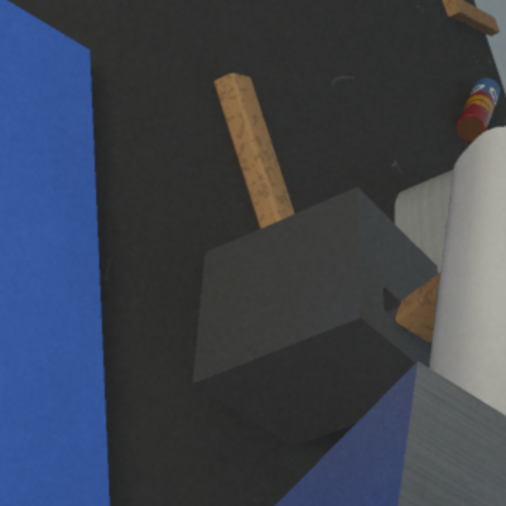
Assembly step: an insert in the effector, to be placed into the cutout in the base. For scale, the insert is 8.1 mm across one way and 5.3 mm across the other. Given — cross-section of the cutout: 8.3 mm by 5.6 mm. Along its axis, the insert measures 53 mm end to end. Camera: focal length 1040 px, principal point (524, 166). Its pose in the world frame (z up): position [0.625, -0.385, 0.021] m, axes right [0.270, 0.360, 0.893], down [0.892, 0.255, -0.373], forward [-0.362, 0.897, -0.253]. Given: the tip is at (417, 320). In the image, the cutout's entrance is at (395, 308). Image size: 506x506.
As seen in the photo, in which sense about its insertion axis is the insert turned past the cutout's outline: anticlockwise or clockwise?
clockwise
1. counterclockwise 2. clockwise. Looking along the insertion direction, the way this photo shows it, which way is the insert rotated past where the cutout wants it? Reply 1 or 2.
2
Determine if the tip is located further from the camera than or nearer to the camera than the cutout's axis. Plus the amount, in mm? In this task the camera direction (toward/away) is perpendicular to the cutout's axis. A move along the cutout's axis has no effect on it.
nearer, 2.6 mm
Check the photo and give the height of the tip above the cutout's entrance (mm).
4.2 mm
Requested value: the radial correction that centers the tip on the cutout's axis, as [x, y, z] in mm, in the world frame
[-3.9, 1.5, 0.0]
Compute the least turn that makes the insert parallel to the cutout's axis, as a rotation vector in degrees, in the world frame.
[-29, 2, 0]
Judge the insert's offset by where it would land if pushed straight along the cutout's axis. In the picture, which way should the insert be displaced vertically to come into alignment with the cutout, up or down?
Up
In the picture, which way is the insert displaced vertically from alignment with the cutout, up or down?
Down
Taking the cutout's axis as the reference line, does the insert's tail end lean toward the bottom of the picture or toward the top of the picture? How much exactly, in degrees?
up, 10°
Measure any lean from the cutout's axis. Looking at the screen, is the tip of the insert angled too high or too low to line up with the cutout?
Too low
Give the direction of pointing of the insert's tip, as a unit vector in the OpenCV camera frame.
[-0.60, 0.48, 0.64]
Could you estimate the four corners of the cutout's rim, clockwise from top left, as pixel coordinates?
(382, 285), (406, 306), (408, 332), (384, 311)
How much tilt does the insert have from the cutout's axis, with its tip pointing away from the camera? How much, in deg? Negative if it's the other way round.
27
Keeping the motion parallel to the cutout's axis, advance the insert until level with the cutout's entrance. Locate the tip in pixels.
(396, 328)
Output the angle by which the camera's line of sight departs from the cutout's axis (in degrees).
66°
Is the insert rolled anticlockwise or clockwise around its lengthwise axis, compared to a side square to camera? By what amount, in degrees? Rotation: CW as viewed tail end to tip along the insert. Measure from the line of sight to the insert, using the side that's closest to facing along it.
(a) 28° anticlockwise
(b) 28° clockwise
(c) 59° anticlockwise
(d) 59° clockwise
a
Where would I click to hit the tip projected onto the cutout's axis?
(416, 300)
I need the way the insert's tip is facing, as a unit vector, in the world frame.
[0.03, 0.48, -0.88]
